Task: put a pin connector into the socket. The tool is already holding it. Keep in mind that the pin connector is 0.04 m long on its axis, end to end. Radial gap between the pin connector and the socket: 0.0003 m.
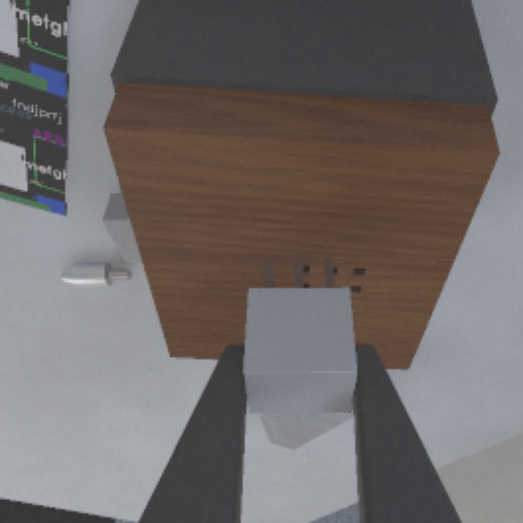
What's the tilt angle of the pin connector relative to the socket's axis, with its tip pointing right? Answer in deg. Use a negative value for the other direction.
-3
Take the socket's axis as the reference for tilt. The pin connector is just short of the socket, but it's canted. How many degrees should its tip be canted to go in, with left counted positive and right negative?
-3°
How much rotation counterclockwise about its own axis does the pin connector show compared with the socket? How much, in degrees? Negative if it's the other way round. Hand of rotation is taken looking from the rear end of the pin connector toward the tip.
3
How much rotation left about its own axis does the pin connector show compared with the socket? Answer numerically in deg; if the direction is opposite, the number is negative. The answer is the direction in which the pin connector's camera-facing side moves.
3
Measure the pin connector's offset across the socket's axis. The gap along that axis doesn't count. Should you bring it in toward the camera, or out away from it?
Out away from it
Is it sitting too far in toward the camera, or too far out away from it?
Too far in toward the camera
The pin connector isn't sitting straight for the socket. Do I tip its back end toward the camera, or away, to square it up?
Away
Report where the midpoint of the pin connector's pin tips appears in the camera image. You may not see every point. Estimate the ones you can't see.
(298, 272)
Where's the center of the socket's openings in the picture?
(330, 280)
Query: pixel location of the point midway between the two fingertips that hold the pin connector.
(299, 348)
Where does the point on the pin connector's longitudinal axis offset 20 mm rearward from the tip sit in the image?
(299, 327)
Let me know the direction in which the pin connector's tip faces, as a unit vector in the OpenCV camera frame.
[-0.01, -0.80, 0.60]
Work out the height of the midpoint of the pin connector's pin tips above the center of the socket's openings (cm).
0.75
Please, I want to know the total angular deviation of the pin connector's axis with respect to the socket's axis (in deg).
6
